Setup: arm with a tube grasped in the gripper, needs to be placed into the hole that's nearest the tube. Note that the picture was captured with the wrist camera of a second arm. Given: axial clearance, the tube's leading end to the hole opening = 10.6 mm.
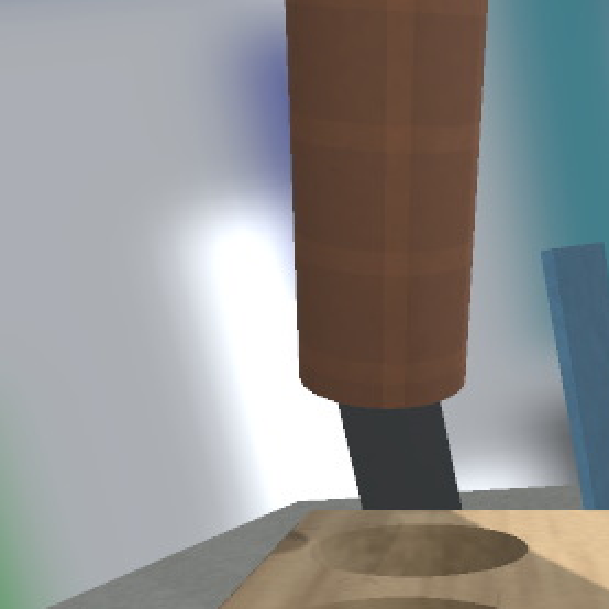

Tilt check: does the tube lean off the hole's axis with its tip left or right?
left
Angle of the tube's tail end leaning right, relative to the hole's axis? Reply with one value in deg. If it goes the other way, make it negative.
2
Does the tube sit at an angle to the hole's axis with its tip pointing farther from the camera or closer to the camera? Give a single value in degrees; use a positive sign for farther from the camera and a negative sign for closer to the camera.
18
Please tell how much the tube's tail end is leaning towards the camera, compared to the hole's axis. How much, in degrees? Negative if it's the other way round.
18
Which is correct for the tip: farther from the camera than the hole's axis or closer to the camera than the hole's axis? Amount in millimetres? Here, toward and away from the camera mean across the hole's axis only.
2.5 mm farther
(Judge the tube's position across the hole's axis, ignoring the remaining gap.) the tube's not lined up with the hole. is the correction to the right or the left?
to the right
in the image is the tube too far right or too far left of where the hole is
too far left
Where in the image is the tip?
(382, 376)
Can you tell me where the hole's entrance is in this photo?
(419, 547)
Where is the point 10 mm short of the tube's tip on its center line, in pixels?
(384, 211)
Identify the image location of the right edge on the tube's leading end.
(464, 378)
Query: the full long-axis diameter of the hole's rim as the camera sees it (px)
219
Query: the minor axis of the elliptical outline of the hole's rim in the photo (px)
53
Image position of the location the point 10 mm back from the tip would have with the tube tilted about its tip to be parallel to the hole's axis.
(378, 209)
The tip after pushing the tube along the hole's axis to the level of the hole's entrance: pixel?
(386, 539)
